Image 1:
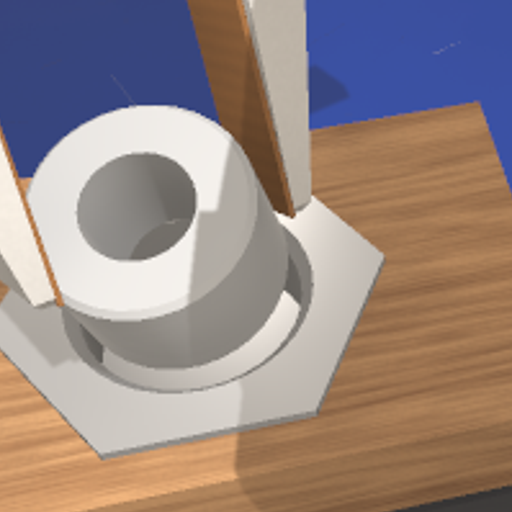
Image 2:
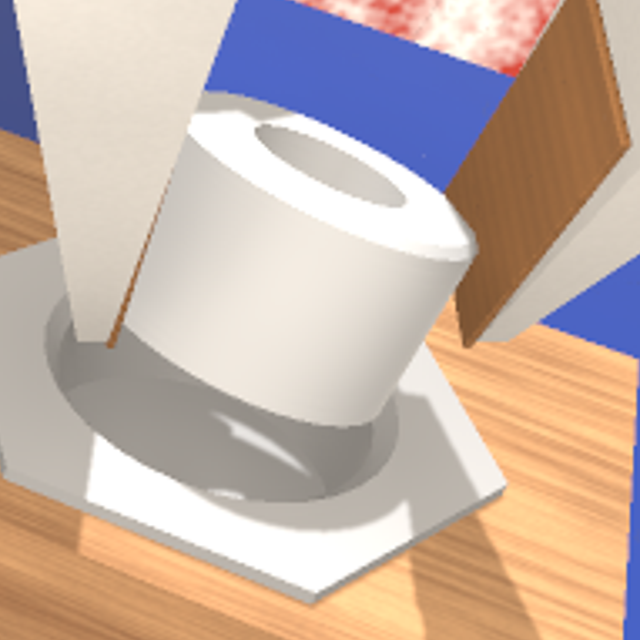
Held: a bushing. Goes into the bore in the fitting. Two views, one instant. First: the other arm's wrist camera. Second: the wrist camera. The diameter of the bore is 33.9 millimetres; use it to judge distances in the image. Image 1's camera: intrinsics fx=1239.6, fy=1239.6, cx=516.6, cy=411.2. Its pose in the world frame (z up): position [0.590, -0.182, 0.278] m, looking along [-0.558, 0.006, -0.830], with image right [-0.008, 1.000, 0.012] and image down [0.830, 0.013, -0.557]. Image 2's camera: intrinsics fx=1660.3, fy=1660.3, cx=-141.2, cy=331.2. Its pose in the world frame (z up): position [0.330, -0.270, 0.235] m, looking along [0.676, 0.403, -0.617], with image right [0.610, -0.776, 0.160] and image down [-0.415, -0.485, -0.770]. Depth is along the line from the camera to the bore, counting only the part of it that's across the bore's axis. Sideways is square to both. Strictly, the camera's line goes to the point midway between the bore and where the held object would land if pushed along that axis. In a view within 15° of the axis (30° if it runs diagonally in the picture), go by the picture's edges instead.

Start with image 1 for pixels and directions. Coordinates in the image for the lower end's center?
(180, 268)

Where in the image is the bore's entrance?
(188, 291)

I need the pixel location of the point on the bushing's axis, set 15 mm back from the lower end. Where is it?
(148, 222)

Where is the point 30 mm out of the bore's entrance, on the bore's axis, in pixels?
(141, 147)

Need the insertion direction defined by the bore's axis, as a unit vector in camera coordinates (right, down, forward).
[-0.01, 0.56, 0.83]

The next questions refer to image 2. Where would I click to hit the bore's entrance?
(221, 373)

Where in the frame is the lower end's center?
(236, 333)

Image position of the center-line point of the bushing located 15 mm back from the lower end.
(306, 208)

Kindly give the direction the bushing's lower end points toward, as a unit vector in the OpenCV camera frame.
[-0.36, 0.83, 0.43]

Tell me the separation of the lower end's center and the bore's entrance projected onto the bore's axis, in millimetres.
6 mm

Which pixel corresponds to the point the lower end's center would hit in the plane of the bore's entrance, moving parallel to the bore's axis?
(221, 373)

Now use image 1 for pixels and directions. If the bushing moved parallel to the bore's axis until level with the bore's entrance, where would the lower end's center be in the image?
(188, 291)

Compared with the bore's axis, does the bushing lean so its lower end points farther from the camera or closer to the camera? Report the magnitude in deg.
Farther, 13.8 degrees

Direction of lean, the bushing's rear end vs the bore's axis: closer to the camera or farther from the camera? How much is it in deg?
Closer, 13.8 degrees

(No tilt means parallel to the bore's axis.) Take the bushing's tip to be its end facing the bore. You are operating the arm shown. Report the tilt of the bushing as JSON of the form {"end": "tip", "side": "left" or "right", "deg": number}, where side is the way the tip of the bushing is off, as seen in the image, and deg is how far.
{"end": "tip", "side": "right", "deg": 8.7}

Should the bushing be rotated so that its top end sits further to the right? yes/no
yes

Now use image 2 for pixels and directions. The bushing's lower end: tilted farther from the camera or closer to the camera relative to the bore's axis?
Closer

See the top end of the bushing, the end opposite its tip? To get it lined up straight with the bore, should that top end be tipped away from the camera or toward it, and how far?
Toward the camera, 14.7 degrees.
